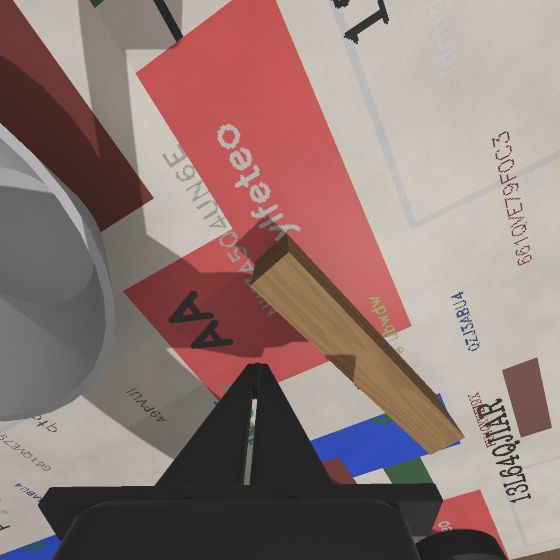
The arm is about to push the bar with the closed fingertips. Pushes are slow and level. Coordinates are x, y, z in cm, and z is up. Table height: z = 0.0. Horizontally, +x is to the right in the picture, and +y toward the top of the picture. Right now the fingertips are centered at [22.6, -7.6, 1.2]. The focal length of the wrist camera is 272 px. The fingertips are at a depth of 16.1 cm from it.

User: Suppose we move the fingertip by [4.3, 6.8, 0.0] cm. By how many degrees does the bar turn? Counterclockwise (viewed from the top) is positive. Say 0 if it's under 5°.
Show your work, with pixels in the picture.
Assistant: The push goes from [257, 368] to [341, 259].
In the picture, it goes mostly up.
The center of mass is at [364, 352]. Projected to the push's height, it's at [362, 348].
The push's line passes left of the center of mass.
Pushing up, left of the center of mass, turns it clockwise.
Answer: -30
